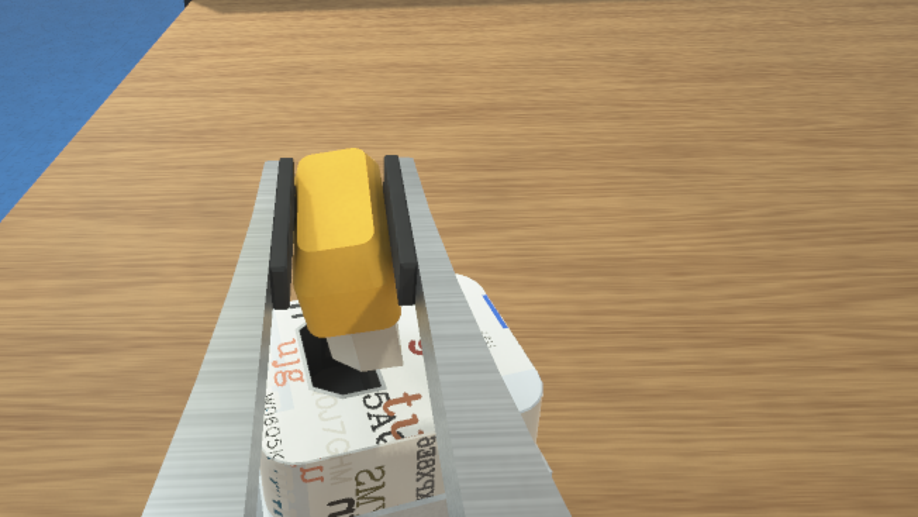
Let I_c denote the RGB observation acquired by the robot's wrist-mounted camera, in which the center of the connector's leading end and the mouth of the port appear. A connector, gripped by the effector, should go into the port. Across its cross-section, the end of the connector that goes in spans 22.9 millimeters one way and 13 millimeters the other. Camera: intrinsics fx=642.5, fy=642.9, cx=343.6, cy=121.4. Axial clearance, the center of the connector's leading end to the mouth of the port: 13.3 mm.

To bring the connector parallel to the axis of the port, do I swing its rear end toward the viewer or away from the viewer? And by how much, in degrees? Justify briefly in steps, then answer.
If it were straight, the connector would be seen about 48° from end-on
It's seen about 35° from end-on
Its rear end leans 48 - 35 = 13° toward the viewer, so its leading end points away from the viewer
Answer: away, 13 deg
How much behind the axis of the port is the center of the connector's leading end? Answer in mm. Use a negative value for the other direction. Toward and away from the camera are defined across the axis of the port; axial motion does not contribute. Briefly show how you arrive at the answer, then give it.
Leading end at x=364, y=317, port at x=336, y=350
Gap along the axis ≈ 13.3 mm
Pushed straight in, it lands at x=365, y=367
Its miss has a component of 18.0 px toward the viewer
Scale that way ≈ 3.66 px/mm
Offset = 18.0 / 3.66 = 4.9 mm
Answer: -4.9
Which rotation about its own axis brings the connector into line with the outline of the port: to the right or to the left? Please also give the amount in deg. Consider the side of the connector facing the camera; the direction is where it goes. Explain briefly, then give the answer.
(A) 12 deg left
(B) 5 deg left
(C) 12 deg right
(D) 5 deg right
Across its leading end, its midline runs from x=331, y=322 to x=396, y=312
Matched to the port, that would run from x=332, y=328 to x=395, y=307
So it's rolled about 12° to the left
Answer: C
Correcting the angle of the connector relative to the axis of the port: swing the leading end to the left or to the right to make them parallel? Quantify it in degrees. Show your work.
Leading end at x=364, y=317
30 mm back along its center line: x=337, y=213
If it were straight, that would be at x=360, y=186
The difference has a component of 24.2 px to the left
At about 5.81 px/mm, that's 24.2 / 5.81 = 4.2 mm
Its rear end leans asin(4.2 / 30) = 8° that way, so its leading end points to the right
Answer: left, 8 deg
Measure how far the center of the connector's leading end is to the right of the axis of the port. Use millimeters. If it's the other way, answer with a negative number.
5.9
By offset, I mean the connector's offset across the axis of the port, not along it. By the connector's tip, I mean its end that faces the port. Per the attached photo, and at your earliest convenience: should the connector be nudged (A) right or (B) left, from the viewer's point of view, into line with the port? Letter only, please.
B
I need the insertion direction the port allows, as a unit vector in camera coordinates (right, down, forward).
[0.03, 0.90, 0.43]
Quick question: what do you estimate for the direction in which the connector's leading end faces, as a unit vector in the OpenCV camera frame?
[0.17, 0.77, 0.61]
